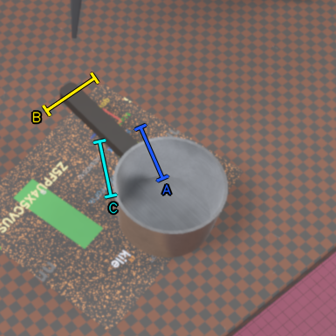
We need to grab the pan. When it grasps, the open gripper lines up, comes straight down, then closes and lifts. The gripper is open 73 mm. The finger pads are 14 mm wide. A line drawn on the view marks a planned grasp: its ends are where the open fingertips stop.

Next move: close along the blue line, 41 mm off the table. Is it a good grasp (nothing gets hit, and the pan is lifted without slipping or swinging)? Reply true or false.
true
